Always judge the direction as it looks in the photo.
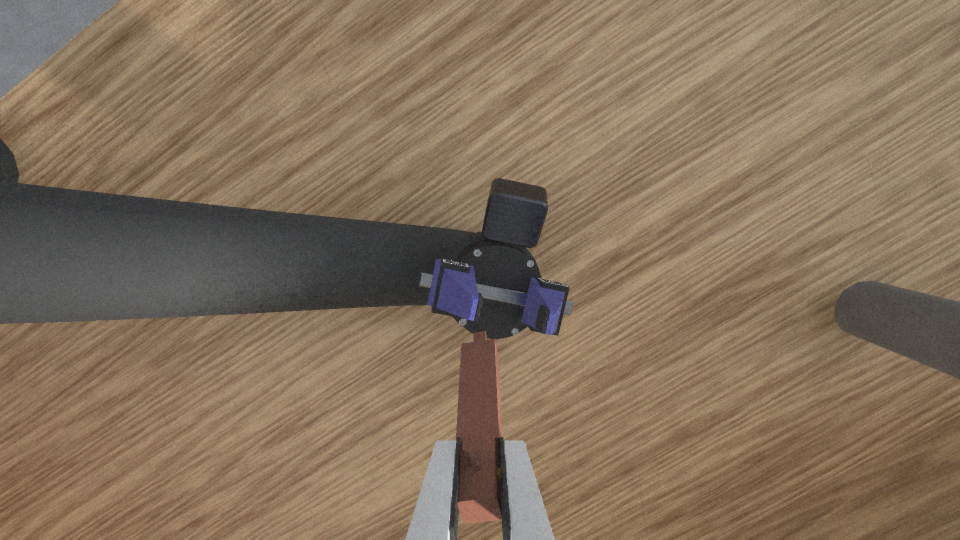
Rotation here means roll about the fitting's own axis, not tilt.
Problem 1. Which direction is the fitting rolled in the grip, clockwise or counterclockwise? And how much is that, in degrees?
10° counterclockwise
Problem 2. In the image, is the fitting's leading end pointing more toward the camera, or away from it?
away
